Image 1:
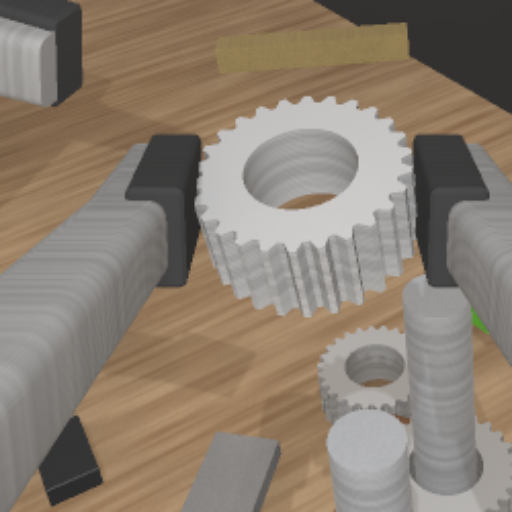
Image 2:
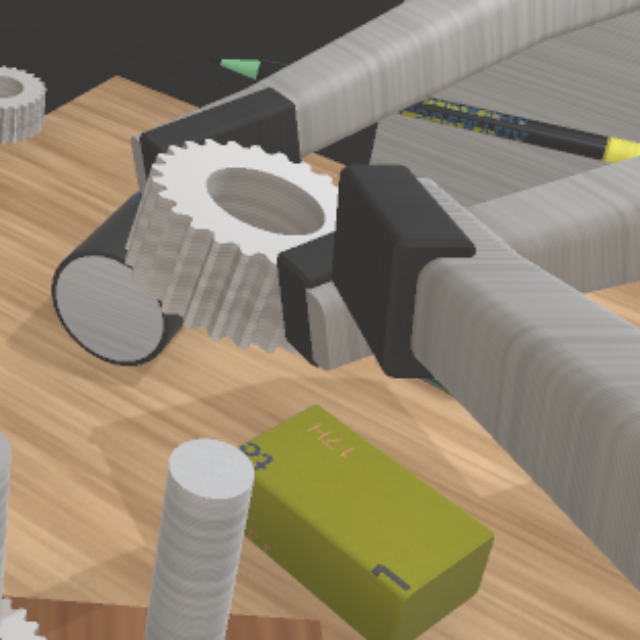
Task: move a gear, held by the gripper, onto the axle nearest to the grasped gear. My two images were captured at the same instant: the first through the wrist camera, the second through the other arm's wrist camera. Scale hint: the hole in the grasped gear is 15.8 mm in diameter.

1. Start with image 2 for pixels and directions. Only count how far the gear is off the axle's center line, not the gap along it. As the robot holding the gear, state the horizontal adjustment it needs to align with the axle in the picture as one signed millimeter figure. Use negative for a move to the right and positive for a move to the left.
-0.9 mm

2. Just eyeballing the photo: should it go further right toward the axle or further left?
It should go further right.

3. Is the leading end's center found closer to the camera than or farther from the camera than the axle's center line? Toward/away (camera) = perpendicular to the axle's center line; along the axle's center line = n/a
Closer

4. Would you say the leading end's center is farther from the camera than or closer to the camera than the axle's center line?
Closer

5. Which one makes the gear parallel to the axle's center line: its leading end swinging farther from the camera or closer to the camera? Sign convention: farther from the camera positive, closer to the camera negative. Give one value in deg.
4
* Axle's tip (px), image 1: [366, 439]
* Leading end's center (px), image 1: [314, 232]
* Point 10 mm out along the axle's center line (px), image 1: [361, 394]
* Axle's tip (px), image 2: [211, 468]
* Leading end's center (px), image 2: [234, 281]
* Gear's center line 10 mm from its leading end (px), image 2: [258, 219]
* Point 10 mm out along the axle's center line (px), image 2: [219, 417]
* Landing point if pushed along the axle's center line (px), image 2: [200, 494]
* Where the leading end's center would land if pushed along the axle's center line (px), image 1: [338, 422]

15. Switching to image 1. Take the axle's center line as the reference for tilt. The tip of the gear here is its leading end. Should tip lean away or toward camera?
toward

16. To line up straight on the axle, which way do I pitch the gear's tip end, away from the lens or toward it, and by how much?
Toward the lens, 10°

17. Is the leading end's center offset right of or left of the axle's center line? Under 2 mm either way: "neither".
Left

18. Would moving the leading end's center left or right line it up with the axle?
Right

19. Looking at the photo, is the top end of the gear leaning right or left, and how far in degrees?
Left, 3°

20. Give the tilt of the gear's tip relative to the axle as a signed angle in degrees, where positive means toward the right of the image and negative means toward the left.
+3°
